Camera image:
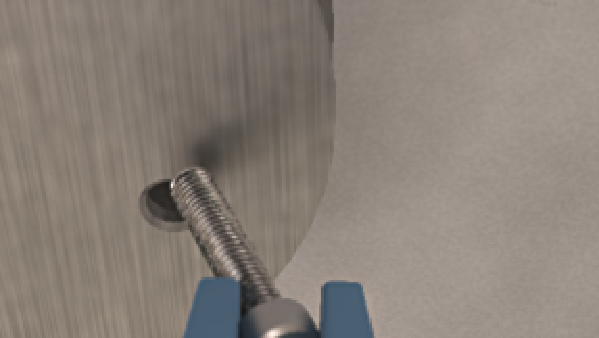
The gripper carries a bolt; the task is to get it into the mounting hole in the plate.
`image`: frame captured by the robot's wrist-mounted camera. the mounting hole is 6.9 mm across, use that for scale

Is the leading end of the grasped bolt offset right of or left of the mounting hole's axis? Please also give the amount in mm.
2.3 mm right
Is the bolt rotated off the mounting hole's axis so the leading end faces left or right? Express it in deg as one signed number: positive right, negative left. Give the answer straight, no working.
-21
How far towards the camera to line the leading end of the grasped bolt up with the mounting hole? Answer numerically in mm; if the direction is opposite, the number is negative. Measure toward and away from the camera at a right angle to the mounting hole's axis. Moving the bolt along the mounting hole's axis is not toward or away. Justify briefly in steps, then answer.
Leading end at (191, 184), mounting hole at (171, 206)
Gap along the axis ≈ 2.4 mm
Pushed straight in, it lands at (192, 174)
Its miss has a component of 34.5 px closer to the camera
Scale that way ≈ 6.11 px/mm
Offset = 34.5 / 6.11 = 5.6 mm
So: -5.6
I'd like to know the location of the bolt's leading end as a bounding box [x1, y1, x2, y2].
[169, 166, 212, 203]
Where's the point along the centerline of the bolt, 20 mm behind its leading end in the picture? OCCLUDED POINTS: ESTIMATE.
(241, 275)
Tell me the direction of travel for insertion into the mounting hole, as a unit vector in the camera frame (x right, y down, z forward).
[-0.01, -0.66, 0.75]
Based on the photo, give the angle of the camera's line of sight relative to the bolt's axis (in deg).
38
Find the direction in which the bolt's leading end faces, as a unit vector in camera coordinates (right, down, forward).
[-0.37, -0.61, 0.70]
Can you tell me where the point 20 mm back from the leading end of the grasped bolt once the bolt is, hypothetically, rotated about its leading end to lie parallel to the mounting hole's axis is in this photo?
(179, 282)
